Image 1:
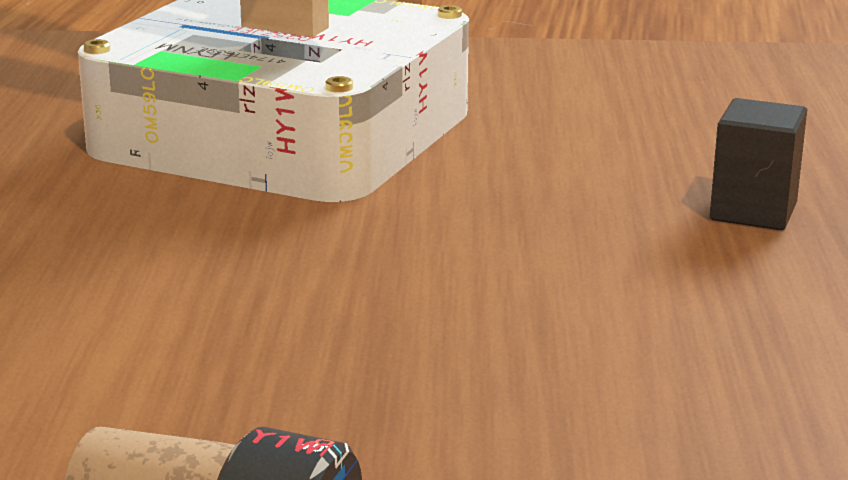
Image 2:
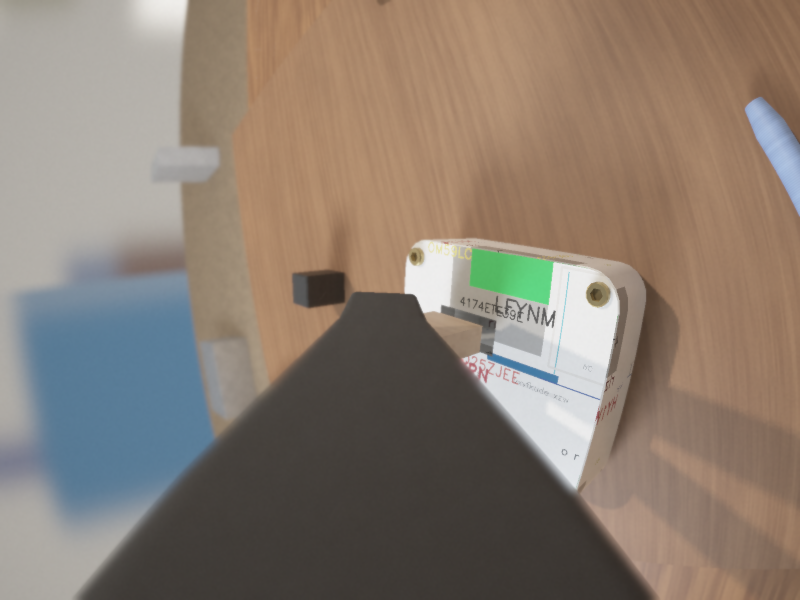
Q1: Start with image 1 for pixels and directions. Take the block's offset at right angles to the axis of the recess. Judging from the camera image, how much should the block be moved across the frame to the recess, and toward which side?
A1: 1.0 mm toward the right

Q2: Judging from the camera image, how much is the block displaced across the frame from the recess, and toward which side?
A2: 1.0 mm toward the left
